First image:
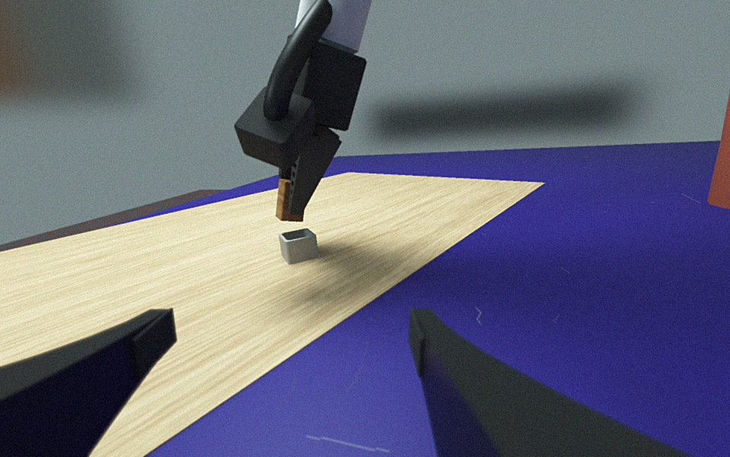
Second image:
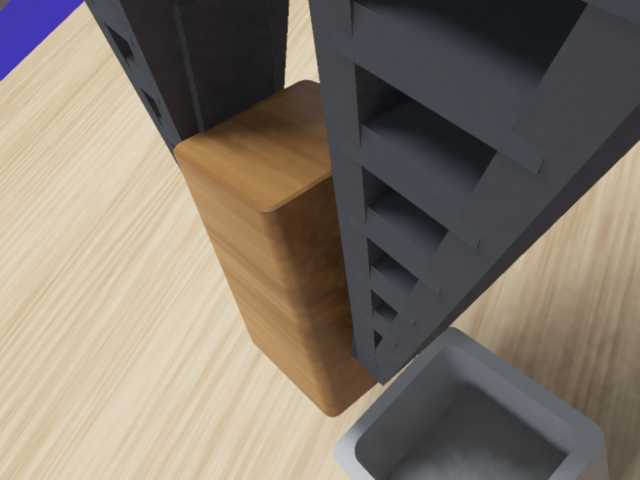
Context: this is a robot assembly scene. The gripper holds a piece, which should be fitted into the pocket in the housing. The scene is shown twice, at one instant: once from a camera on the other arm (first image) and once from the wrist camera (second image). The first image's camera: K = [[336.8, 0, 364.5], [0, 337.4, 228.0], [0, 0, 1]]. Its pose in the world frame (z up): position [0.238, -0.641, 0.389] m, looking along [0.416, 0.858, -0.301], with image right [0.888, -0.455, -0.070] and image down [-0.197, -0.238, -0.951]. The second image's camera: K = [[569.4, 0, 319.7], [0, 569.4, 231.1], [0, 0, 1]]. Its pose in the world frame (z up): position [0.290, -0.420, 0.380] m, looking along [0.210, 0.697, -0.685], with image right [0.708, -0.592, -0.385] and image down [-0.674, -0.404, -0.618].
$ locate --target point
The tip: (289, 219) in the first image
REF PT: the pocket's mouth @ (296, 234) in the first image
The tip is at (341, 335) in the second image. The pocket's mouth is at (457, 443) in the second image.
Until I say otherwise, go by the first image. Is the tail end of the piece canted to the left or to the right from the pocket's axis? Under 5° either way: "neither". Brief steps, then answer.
Tip at (289, 219)
10 mm back along its center line: (290, 207)
If it were straight, that would be at (287, 207)
The difference has a component of 3.1 px to the right
At about 1.26 px/mm, that's 3.1 / 1.26 = 2.5 mm
Its tail end leans asin(2.5 / 10) = 14° that way, so its tip points to the left
So: Right

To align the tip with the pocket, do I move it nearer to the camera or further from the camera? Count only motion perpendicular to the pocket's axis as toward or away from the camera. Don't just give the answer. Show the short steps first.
The first image: tip at (289, 219), pocket at (296, 234)
The second image: tip at (341, 335), pocket at (457, 443)
Let g be the gap along the axis, d the offset away from the first image's camera, and s the offset to the right in the first image
s ≈ -4.4 mm
In the first image it looks 13.3 mm out along the axis: 0.95 g + 0.3 d = 13.3
In the second image it looks 18.6 mm out along the axis: 0.39 g + 0.92 d + 0.07 s = 18.6
Solving: g = 8.7 mm, d = 16.9 mm
So: Nearer

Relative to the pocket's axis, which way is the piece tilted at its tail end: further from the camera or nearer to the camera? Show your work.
If it were straight, the piece would be seen about 75° from end-on
It's seen about 79° from end-on
Its tail end leans 79 - 75 = 4° further from the camera, so its tip points nearer to the camera
So: Further

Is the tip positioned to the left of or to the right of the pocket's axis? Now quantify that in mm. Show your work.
Tip at (289, 219), pocket at (296, 234)
Gap along the axis ≈ 8.7 mm
Pushed straight in, it lands at (290, 229)
Its miss has a component of 5.6 px to the left
Scale that way ≈ 1.27 px/mm
Offset = 5.6 / 1.27 = 4.4 mm
So: Left, 4.4 mm

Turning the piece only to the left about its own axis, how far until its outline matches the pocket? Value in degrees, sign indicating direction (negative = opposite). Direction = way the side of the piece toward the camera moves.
1
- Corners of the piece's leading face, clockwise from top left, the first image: (274, 216), (296, 217), (303, 222), (280, 221)
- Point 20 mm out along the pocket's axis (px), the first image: (293, 209)
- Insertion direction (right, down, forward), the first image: [0.07, 0.95, 0.30]
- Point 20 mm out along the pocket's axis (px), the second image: (412, 370)
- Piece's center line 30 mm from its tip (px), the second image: (290, 141)
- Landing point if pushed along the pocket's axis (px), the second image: (363, 364)

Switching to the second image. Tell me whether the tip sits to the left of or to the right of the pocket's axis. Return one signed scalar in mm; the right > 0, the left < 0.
-11.5

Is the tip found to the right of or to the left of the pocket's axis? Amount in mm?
Left, 11.5 mm
